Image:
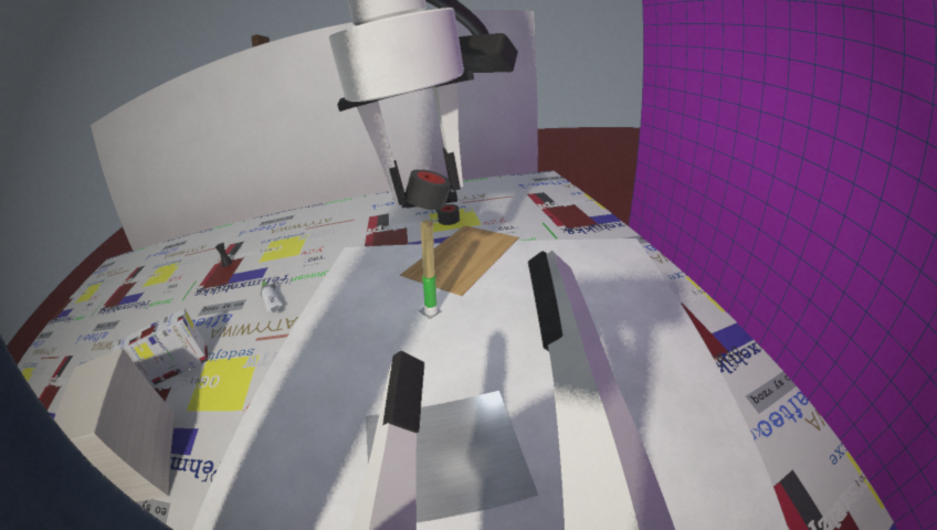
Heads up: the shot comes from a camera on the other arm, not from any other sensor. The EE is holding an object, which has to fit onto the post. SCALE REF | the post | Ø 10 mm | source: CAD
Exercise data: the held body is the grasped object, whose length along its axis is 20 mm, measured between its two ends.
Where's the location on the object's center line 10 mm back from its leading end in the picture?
(427, 188)
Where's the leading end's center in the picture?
(424, 200)
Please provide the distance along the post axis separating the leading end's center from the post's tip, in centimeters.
1.6 cm
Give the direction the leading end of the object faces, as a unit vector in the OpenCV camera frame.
[-0.31, 0.80, 0.51]
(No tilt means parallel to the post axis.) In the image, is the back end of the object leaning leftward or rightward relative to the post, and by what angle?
Rightward, 17°
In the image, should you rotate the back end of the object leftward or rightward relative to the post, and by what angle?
Leftward, 17°
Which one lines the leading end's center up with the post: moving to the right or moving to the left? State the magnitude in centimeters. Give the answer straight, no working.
right, 0.1 cm
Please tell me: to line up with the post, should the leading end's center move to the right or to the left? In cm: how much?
right, 0.1 cm
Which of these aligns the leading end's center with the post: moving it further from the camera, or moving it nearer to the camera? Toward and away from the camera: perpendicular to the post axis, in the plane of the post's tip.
nearer
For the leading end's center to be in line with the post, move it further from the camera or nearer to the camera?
nearer
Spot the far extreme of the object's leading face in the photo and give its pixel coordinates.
(423, 192)
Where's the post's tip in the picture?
(426, 221)
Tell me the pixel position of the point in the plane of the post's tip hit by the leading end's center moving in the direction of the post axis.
(425, 218)
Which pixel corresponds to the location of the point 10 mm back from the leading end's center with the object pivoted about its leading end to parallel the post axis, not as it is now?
(423, 188)
